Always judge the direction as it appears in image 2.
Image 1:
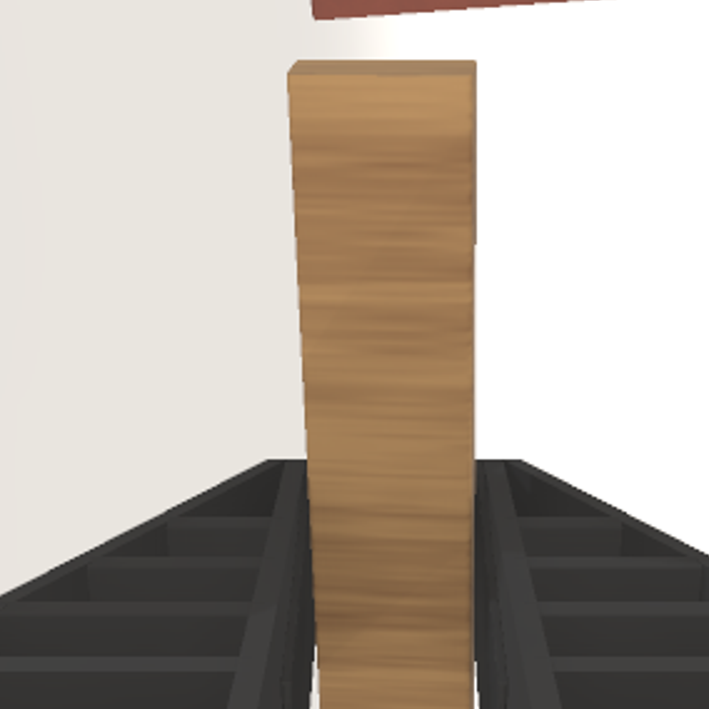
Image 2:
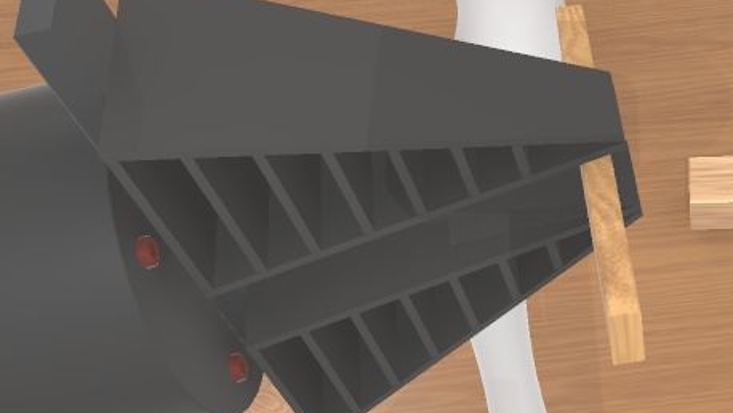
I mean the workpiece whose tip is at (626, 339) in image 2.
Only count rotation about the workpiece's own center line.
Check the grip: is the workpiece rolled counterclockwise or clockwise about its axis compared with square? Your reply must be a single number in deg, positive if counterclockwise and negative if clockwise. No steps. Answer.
-6.3
